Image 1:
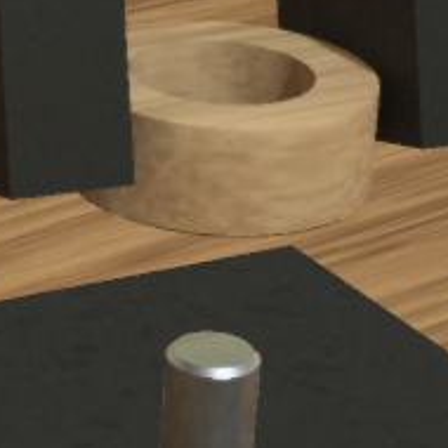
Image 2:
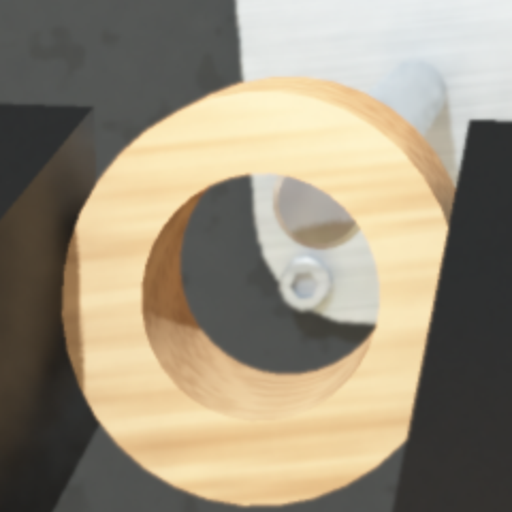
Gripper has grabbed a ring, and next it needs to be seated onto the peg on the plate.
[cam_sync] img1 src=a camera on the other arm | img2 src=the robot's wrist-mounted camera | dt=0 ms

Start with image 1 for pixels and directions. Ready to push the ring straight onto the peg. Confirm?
Yes. It's lined up and straight, so guide it straight on.
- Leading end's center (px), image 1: (214, 175)
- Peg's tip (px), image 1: (213, 349)
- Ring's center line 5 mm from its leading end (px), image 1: (218, 113)
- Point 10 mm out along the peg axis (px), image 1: (222, 231)
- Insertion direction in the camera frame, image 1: [-0.04, 0.95, 0.30]
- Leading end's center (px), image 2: (288, 261)
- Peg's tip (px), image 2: (320, 200)
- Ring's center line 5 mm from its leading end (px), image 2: (272, 281)
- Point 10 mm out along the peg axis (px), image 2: (294, 230)
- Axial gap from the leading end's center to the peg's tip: 14.2 mm
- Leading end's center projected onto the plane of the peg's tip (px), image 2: (326, 214)
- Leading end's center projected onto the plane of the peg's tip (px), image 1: (201, 345)
